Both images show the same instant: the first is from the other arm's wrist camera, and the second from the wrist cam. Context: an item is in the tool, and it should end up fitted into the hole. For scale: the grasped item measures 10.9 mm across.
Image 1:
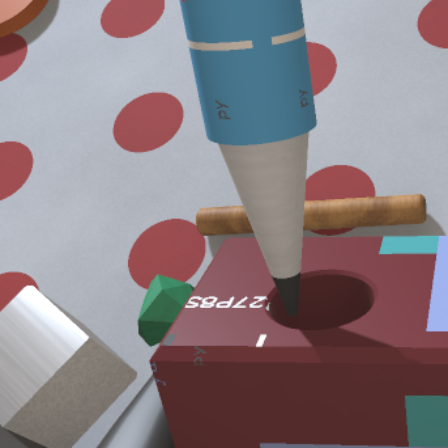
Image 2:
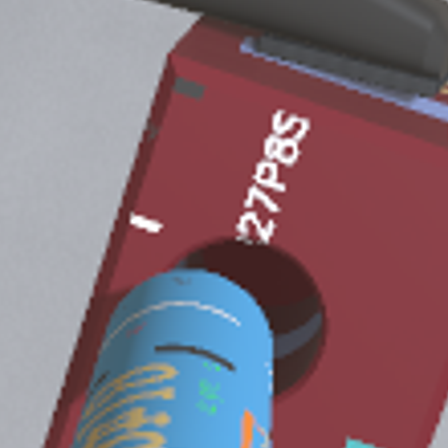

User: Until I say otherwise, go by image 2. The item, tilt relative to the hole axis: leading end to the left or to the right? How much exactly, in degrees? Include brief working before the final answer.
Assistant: Leading end at (200, 276)
30 mm back along its center line: (182, 391)
If it were straight, that would be at (146, 389)
The difference has a component of 35.4 px to the right
At about 16.37 px/mm, that's 35.4 / 16.37 = 2.2 mm
Its back end leans asin(2.2 / 30) = 4° that way, so its leading end points to the left
Answer: 4° left
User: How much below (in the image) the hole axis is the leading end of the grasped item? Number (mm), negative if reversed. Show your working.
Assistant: Leading end at (200, 276), hole at (236, 324)
Gap along the axis ≈ 0.1 mm
Pushed straight in, it lands at (201, 276)
Its miss has a component of 47.9 px toward the top of the picture
Scale that way ≈ 13.37 px/mm
Offset = 47.9 / 13.37 = 3.6 mm
Answer: -3.6
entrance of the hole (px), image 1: (321, 298)
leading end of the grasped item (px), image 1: (292, 313)
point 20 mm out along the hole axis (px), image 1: (297, 131)
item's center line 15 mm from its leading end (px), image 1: (271, 186)
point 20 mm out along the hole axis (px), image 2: (207, 400)
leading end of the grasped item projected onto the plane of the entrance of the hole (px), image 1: (292, 314)
